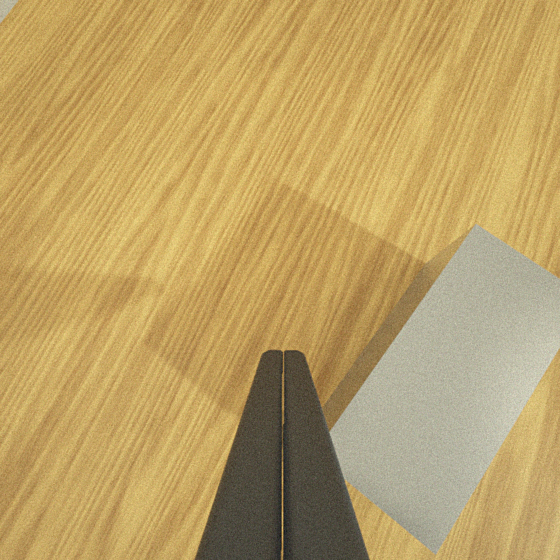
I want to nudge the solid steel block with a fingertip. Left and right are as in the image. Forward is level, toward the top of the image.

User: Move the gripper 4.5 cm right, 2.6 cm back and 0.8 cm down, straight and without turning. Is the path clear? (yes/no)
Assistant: no

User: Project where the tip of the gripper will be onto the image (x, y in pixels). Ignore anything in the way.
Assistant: [429, 441]

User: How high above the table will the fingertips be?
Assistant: 2.8 cm

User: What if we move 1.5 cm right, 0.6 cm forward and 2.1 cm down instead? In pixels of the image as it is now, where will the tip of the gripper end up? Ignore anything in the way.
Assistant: [326, 341]
